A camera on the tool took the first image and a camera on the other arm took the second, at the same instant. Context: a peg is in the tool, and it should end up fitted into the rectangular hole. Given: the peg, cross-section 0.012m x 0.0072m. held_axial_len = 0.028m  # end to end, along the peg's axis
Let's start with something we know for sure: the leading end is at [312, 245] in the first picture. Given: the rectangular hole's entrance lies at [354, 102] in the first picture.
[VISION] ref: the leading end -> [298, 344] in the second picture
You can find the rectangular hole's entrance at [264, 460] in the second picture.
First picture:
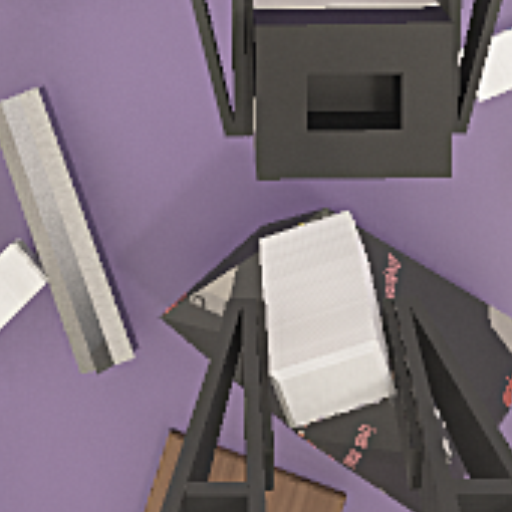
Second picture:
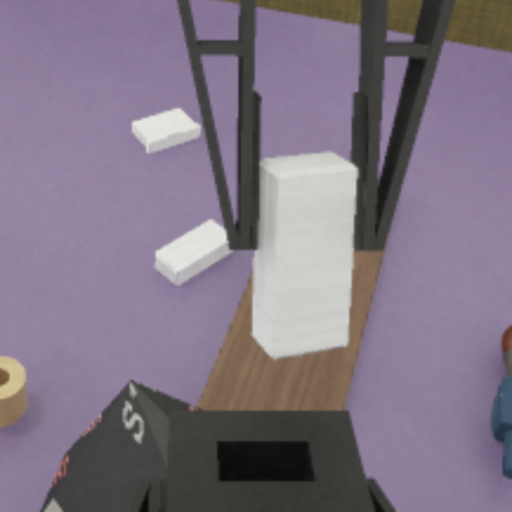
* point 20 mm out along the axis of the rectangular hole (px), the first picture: [374, 158]
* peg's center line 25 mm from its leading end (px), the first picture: [331, 368]
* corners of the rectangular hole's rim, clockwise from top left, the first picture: [306, 74], [402, 73], [401, 129], [306, 131]
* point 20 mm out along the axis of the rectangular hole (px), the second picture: [269, 333]
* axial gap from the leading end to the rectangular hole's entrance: 7 mm
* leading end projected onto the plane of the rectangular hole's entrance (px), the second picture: [296, 384]
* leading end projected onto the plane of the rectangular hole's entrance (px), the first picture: [308, 222]
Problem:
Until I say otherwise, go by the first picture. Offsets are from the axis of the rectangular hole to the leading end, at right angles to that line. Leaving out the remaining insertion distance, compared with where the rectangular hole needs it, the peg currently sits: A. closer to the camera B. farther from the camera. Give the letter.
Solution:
B
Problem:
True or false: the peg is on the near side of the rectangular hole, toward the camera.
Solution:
False
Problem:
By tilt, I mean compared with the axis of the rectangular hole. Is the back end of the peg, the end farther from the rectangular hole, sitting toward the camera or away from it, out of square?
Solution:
Away from it
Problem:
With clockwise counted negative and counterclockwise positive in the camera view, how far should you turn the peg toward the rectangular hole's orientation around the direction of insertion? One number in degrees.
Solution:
-19°
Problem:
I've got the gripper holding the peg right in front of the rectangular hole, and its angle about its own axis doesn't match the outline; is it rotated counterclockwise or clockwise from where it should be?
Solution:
It's rotated 19° counterclockwise from where it should be.
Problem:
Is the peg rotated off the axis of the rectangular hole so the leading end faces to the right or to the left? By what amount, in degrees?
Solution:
right, 2°
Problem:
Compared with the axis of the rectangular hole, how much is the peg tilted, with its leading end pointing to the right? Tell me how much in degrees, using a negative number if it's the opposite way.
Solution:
2
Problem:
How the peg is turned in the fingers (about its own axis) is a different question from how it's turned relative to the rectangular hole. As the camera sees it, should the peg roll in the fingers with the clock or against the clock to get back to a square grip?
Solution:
with the clock
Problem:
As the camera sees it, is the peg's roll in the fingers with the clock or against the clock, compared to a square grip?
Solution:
against the clock
